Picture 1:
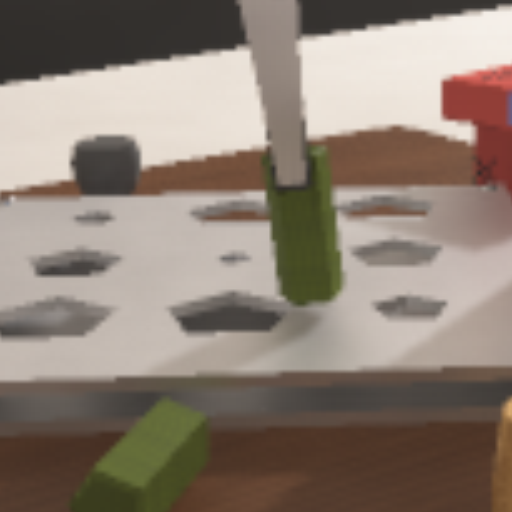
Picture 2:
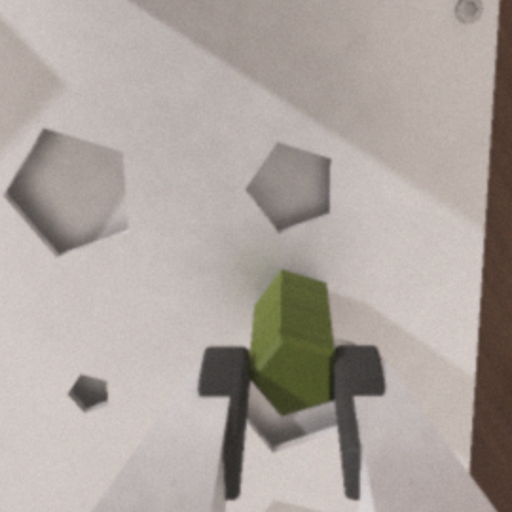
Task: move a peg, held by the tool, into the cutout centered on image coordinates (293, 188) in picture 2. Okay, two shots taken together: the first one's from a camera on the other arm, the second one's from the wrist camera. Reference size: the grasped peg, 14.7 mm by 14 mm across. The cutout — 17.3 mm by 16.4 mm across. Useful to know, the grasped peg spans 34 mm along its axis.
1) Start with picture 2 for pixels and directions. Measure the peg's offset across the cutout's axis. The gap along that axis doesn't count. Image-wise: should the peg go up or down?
Up
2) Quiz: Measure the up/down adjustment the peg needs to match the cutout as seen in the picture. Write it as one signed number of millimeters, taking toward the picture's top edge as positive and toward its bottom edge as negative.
+21.7 mm
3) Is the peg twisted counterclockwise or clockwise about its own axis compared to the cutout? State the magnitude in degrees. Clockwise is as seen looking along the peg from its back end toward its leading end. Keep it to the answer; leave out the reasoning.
0.0 deg
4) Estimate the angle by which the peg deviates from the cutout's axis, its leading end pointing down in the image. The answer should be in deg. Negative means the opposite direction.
-5.6
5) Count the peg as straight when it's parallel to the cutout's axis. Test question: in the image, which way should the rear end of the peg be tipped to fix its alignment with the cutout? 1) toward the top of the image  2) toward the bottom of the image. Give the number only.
1
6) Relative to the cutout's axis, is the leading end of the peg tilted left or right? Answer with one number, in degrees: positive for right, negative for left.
3.3
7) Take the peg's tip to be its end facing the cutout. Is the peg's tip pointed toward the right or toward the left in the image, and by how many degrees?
Toward the right, 3.3°
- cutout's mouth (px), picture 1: (410, 307)
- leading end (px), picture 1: (312, 298)
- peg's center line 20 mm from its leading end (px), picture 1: (301, 211)
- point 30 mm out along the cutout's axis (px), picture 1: (409, 177)
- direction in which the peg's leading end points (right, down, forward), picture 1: [0.13, 0.97, 0.21]
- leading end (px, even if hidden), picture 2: (294, 303)
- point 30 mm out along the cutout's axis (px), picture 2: (305, 215)
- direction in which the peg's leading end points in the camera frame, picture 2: [0.02, -0.42, 0.91]
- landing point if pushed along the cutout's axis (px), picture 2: (293, 299)
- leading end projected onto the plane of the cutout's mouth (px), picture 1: (313, 310)
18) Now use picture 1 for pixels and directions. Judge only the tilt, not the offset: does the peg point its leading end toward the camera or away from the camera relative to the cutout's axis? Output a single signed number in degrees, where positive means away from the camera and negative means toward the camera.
-3.2
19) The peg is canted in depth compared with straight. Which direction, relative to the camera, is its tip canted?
Toward the camera
